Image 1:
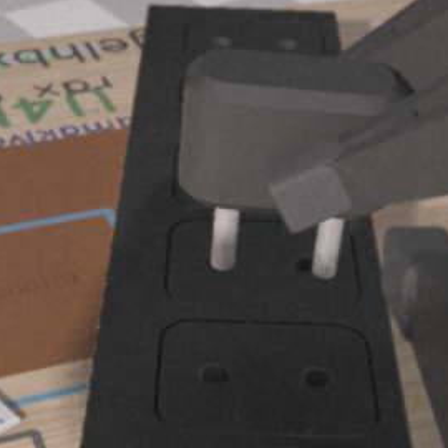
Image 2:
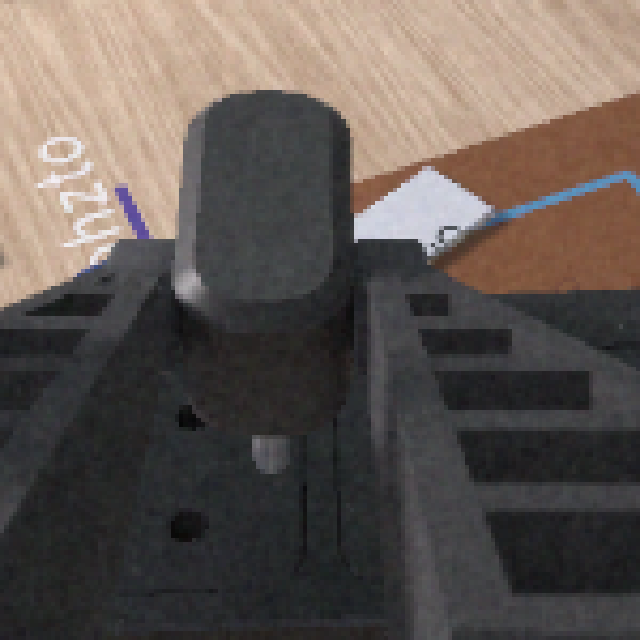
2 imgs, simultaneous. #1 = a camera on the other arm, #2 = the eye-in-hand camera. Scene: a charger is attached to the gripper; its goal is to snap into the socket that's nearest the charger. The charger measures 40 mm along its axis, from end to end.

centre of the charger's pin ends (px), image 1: [272, 269]
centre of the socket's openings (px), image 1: [265, 374]
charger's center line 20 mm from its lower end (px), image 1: [284, 175]
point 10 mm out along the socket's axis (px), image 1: [268, 332]
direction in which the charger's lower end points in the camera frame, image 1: [-0.08, 0.83, 0.55]
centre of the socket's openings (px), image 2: [191, 467]
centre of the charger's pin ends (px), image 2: [273, 401]
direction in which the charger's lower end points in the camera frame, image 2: [0.00, 0.65, 0.76]
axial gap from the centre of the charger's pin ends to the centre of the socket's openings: 15.2 mm
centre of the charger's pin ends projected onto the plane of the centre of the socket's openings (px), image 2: [279, 468]
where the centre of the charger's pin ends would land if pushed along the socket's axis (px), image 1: [267, 333]
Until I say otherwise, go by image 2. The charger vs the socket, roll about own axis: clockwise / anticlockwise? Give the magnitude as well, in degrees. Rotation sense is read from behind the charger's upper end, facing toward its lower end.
clockwise, 1°
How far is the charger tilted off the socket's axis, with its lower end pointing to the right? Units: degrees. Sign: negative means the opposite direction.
-2
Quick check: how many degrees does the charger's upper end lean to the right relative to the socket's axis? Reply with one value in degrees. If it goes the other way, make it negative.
+2
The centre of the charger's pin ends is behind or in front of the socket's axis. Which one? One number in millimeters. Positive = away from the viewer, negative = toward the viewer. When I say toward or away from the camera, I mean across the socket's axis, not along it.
-2.3
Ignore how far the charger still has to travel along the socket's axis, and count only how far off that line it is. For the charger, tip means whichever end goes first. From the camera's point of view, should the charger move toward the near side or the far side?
Toward the far side.
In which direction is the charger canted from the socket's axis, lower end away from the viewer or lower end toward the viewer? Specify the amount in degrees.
away, 3°
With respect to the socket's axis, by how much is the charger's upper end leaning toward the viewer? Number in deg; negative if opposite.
+3
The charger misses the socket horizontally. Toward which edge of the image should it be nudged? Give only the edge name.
left
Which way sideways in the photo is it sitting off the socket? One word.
right
